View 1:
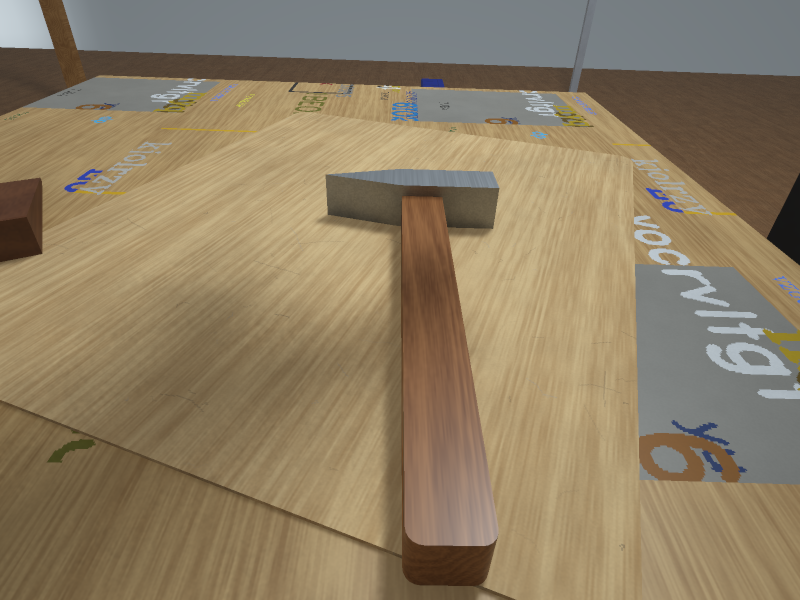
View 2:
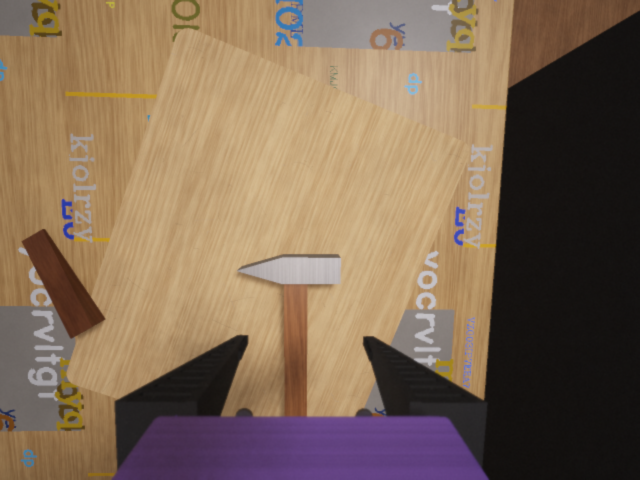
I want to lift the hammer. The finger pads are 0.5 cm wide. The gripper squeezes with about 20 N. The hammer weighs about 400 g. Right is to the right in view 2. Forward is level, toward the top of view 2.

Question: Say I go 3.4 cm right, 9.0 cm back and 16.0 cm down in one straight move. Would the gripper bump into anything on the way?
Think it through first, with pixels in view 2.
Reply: Path of the gripper's tip: [306, 339] to [340, 358]
Height above the table: 15.2 cm to -0.8 cm
After 15.7 cm, a finger hits the hammer at [305, 359].
Answer: Yes
